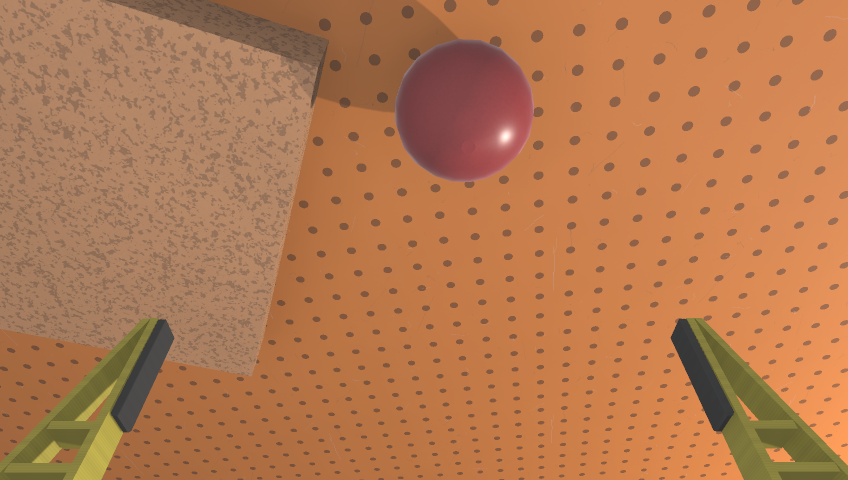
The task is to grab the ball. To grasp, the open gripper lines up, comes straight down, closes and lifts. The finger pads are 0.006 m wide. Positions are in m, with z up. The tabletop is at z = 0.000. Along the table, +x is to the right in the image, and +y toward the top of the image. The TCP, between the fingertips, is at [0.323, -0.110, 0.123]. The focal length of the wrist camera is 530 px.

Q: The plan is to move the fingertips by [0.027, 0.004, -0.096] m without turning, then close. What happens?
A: It's held firmly, and lifts cleanly.

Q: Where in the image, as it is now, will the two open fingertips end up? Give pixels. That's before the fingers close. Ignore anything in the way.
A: [346, 108] and [654, 108]

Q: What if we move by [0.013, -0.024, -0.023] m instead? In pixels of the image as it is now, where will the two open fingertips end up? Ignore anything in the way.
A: [273, 322] and [663, 322]

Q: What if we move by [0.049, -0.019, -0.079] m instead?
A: [408, 192] and [713, 192]

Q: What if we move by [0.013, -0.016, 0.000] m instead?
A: [249, 374] and [710, 374]

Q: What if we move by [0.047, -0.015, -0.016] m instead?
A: [396, 321] and [817, 321]

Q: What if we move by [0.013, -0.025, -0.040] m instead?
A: [289, 280] and [644, 280]

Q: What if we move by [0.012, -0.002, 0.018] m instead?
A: [202, 408] and [768, 407]
